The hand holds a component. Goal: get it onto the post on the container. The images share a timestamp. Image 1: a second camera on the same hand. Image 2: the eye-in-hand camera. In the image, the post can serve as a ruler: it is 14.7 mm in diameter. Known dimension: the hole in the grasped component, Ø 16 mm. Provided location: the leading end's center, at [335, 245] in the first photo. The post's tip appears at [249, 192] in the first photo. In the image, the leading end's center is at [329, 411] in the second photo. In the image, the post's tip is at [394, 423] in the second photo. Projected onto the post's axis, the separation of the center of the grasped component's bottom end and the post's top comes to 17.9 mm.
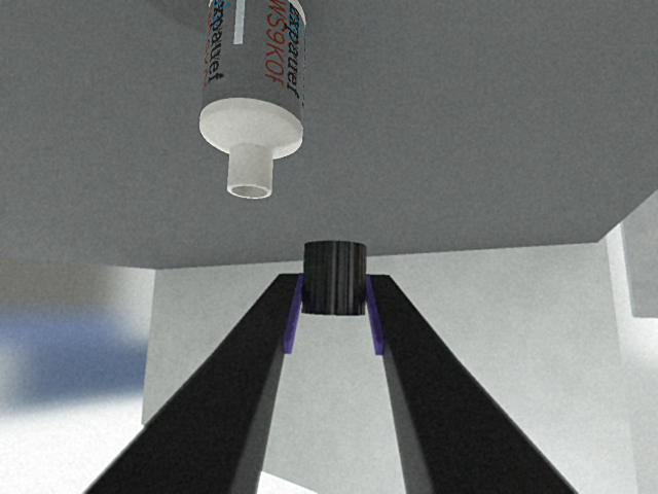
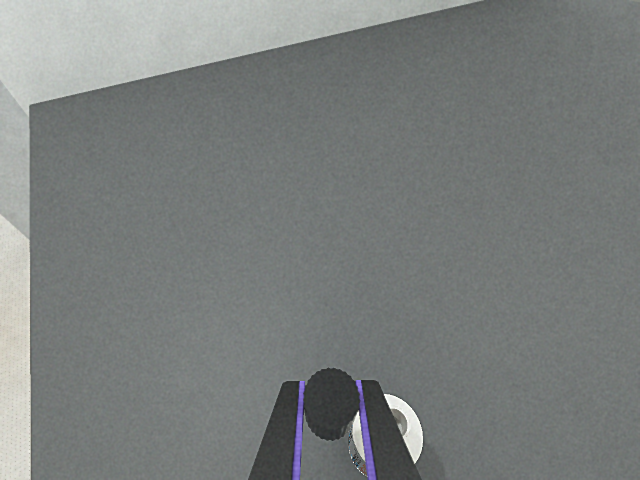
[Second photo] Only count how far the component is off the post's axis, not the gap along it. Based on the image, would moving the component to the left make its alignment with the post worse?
Yes
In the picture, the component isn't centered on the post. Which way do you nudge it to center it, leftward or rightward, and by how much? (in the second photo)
Rightward, 29 mm
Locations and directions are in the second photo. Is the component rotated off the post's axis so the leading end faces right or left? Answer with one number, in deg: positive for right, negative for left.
-1
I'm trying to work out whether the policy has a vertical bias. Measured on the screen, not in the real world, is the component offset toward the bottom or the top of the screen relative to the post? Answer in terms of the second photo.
Top
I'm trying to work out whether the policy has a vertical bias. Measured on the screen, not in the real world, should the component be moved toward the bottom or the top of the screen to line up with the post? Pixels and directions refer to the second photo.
Bottom
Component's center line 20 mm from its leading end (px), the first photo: [333, 306]
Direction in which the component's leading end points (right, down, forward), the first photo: [0.03, -0.99, 0.15]
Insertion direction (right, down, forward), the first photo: [0.01, -0.99, 0.16]
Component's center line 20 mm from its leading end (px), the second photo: [331, 398]
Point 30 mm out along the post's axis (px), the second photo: [406, 407]
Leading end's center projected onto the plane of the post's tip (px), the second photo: [329, 420]
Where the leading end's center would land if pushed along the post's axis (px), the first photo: [335, 193]
